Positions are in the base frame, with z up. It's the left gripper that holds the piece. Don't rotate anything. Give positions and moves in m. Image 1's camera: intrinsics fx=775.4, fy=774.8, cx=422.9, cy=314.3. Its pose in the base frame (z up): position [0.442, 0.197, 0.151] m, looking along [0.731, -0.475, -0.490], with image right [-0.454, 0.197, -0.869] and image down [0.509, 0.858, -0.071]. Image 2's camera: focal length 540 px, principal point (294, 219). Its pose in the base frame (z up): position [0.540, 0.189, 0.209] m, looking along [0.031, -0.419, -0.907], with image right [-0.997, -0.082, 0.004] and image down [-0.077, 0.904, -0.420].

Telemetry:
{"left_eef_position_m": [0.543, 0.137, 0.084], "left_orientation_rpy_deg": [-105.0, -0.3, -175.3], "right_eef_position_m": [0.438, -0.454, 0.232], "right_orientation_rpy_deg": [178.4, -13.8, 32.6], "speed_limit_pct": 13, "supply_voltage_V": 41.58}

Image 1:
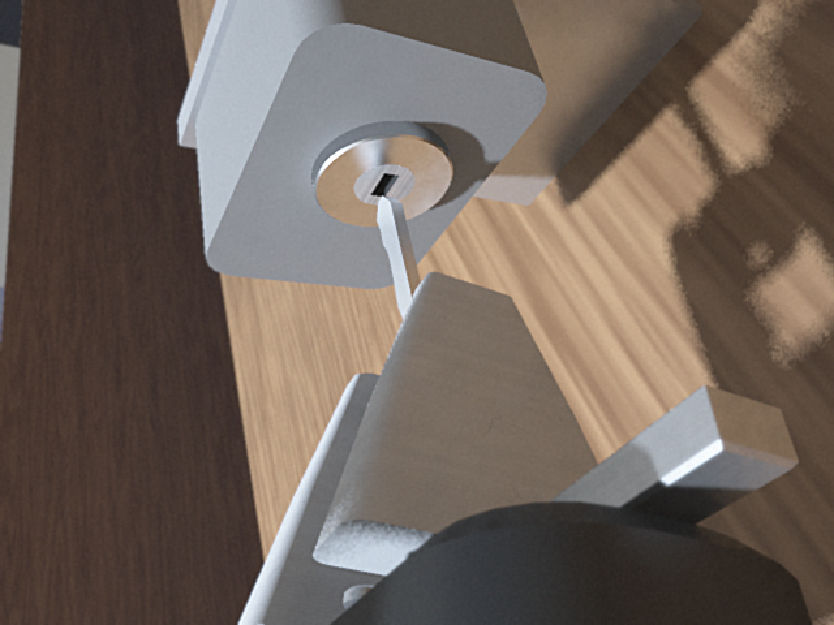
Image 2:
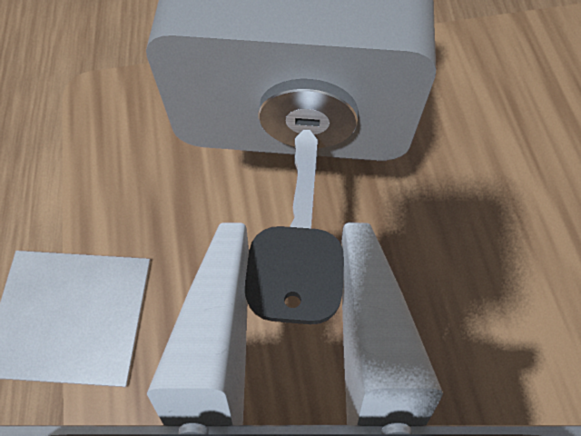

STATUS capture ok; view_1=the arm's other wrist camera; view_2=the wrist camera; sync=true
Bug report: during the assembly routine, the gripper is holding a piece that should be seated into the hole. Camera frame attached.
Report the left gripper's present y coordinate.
0.137 m
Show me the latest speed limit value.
13%
